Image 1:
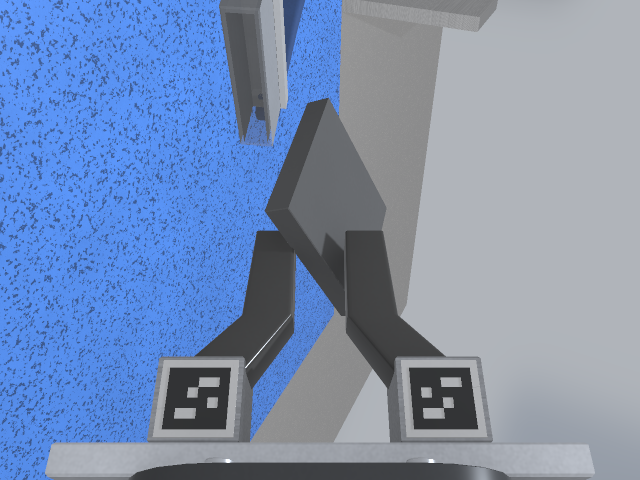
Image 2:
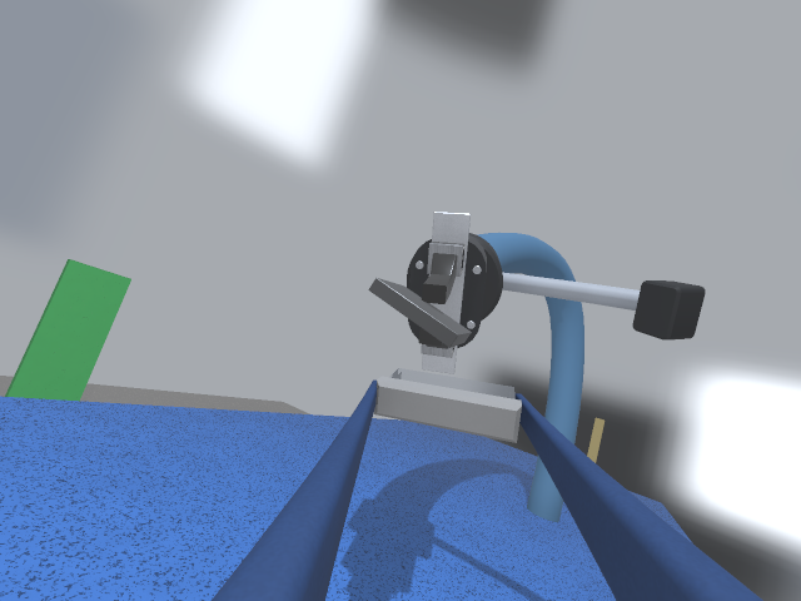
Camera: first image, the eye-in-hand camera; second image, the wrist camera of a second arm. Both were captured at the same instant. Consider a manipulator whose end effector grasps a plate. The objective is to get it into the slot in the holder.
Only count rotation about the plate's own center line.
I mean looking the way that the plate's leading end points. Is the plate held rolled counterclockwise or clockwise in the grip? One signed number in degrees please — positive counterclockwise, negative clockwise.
+26
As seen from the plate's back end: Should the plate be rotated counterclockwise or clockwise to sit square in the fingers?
clockwise
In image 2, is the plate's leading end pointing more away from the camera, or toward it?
toward
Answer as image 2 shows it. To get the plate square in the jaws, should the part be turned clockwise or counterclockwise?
counterclockwise
